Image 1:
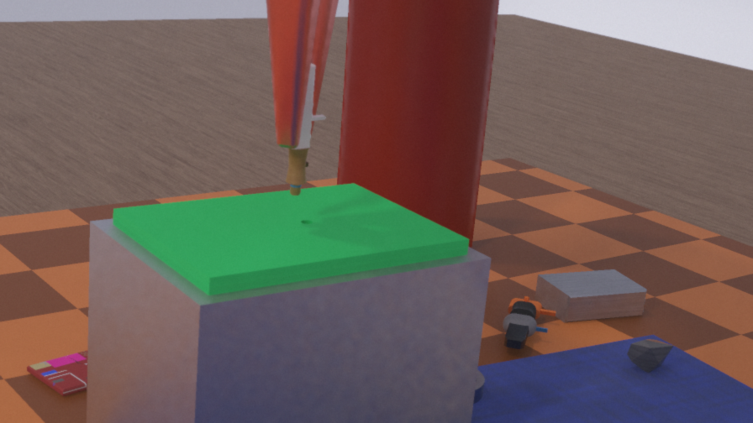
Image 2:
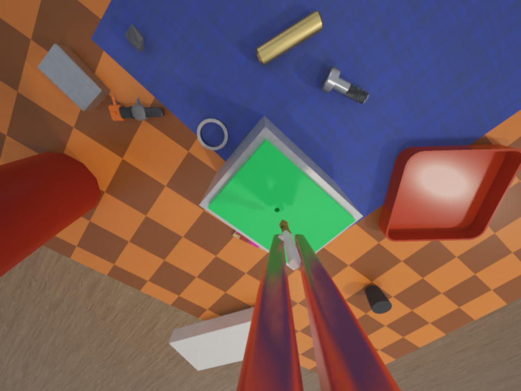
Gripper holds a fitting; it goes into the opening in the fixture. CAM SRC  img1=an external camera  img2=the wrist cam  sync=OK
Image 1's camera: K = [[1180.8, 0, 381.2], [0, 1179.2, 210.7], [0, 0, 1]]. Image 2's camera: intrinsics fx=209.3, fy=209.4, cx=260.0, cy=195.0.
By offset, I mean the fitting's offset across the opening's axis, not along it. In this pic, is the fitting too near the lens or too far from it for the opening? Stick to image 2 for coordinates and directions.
Too far
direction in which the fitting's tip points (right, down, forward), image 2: [-0.06, -0.43, 0.90]
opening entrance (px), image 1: (307, 222)
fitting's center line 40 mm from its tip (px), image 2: (293, 256)
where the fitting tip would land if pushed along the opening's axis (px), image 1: (293, 223)
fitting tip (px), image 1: (295, 194)
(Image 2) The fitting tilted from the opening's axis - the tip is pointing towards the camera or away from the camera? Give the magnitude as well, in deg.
away, 1 deg
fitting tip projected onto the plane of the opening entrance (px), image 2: (281, 214)
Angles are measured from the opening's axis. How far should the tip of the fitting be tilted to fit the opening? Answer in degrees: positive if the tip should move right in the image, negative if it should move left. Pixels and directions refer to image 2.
+4°
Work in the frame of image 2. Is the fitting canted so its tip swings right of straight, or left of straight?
Left
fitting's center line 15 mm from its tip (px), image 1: (298, 153)
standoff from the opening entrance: 10.7 mm
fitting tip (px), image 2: (282, 221)
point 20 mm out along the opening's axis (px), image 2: (278, 223)
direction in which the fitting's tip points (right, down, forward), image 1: [-0.09, 0.93, 0.36]
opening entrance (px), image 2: (277, 210)
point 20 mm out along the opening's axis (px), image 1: (311, 167)
